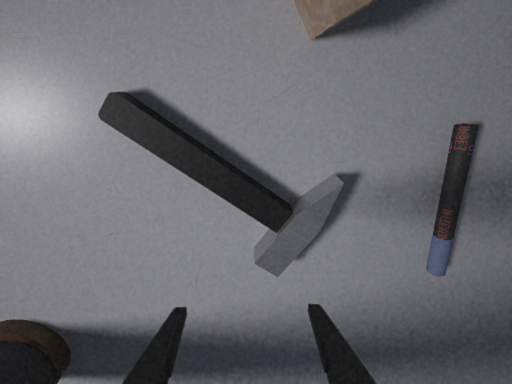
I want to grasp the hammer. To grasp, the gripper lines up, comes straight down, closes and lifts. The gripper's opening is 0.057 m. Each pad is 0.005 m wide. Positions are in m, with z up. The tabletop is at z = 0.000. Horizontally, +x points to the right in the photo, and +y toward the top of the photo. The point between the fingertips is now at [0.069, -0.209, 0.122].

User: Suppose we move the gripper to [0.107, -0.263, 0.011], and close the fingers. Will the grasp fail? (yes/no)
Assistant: yes

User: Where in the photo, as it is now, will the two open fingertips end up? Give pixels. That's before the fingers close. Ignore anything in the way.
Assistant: [258, 262] and [319, 261]

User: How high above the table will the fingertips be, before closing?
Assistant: 0.011 m

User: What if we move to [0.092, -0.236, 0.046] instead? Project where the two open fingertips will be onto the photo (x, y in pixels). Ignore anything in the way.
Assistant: [240, 261] and [314, 259]

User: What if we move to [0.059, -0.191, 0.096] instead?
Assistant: [174, 247] and [281, 246]
